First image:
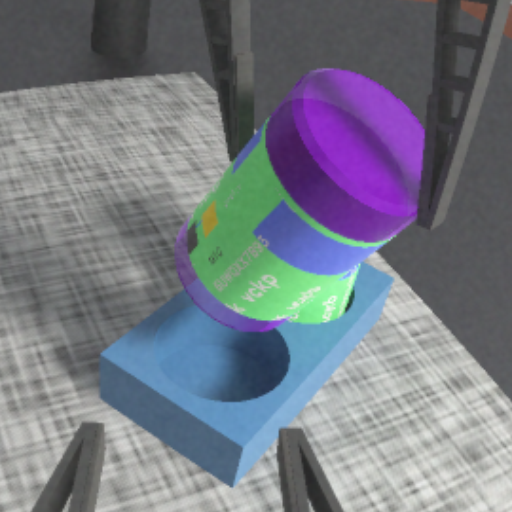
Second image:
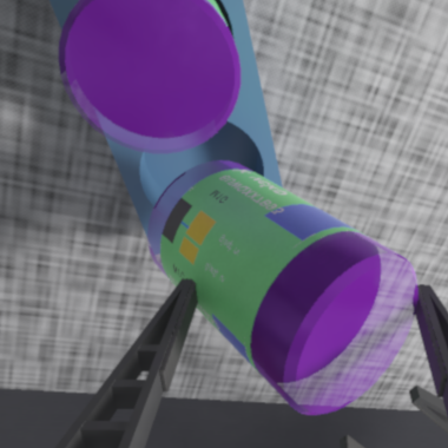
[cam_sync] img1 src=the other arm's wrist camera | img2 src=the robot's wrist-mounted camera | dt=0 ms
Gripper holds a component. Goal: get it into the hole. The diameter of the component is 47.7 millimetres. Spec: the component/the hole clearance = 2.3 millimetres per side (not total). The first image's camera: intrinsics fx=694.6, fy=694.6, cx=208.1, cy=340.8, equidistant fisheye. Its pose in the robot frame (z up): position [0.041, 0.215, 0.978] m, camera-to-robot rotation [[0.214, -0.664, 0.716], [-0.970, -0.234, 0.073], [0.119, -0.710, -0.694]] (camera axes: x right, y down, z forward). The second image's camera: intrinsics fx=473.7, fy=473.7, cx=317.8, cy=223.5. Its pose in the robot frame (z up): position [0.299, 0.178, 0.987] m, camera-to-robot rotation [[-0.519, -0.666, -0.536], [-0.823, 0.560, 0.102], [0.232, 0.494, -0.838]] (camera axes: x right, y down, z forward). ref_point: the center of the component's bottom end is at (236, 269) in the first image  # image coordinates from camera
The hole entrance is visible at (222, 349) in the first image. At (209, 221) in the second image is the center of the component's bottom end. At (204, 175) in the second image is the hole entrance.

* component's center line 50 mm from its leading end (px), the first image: (316, 190)
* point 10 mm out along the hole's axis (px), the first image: (226, 330)
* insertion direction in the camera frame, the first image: [-0.12, 0.71, 0.69]
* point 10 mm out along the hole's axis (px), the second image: (204, 184)
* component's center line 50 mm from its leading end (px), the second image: (294, 287)
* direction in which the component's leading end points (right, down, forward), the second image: [-0.65, -0.39, 0.65]
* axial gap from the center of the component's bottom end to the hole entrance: 39.6 mm
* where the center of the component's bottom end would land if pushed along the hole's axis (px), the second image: (205, 177)
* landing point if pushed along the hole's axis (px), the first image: (221, 351)

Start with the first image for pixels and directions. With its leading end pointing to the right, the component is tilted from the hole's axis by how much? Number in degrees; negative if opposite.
-21

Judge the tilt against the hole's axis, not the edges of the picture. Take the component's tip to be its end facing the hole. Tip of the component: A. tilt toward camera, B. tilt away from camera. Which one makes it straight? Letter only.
A
